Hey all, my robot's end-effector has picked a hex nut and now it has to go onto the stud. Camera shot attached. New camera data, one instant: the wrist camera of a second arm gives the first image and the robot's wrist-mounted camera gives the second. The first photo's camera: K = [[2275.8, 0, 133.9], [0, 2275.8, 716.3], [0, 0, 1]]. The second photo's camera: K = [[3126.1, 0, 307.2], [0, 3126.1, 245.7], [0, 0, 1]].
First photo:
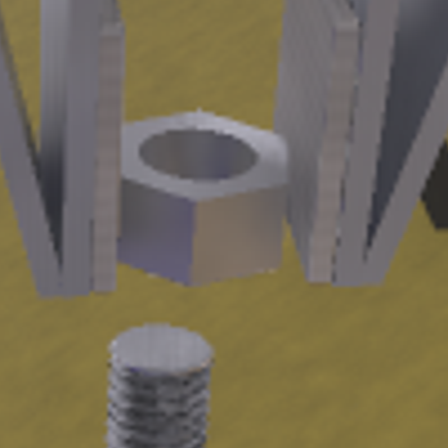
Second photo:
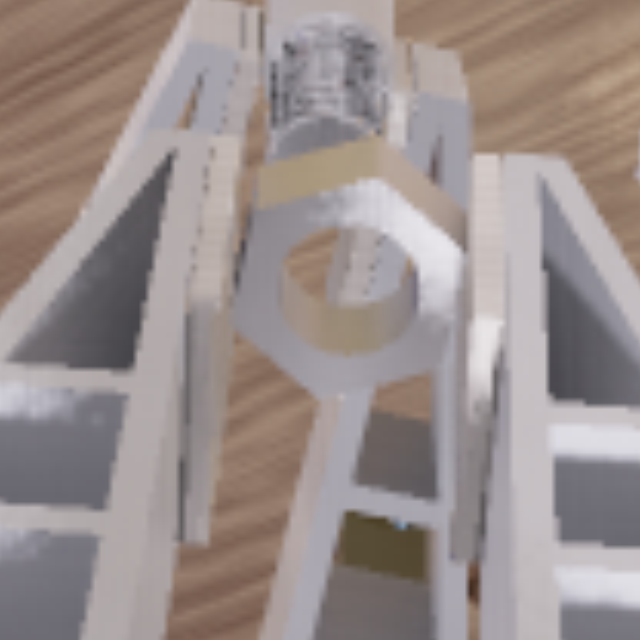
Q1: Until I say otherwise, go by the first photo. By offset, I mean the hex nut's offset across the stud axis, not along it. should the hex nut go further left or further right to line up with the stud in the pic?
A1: further left
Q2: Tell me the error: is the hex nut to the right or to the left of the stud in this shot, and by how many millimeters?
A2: To the right, 1.7 millimeters
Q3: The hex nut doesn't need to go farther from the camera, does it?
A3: Yes, it does.
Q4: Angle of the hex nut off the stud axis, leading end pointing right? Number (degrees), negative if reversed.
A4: 0
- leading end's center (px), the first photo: (191, 241)
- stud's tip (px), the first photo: (161, 346)
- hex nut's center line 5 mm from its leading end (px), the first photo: (196, 177)
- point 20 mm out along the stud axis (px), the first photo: (177, 88)
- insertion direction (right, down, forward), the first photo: [-0.05, 0.81, 0.58]
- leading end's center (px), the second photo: (349, 242)
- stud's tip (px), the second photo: (326, 172)
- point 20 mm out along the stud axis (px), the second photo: (323, 291)
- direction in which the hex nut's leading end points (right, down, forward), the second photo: [0.02, -0.41, 0.91]
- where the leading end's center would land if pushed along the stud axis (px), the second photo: (349, 190)
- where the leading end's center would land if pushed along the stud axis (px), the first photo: (184, 353)
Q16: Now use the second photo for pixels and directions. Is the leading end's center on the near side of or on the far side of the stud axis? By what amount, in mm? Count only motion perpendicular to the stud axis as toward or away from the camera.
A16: 1.2 mm to the far side
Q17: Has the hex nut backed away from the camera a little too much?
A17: Yes
